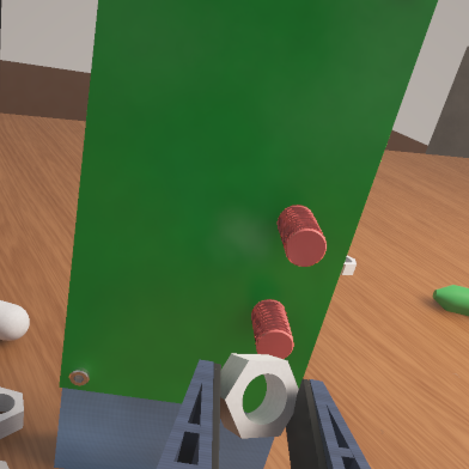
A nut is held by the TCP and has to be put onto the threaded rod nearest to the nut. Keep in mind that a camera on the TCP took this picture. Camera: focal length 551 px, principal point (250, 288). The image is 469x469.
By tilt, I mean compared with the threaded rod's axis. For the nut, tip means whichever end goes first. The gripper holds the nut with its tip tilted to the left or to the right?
The tip is tilted to the left.

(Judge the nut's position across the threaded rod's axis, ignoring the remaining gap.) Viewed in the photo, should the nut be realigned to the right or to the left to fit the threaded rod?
Right

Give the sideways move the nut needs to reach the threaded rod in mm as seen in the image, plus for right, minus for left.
+8.4 mm

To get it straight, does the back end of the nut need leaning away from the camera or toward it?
Away from the camera

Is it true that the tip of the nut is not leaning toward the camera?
Yes

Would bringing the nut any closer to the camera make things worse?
Yes
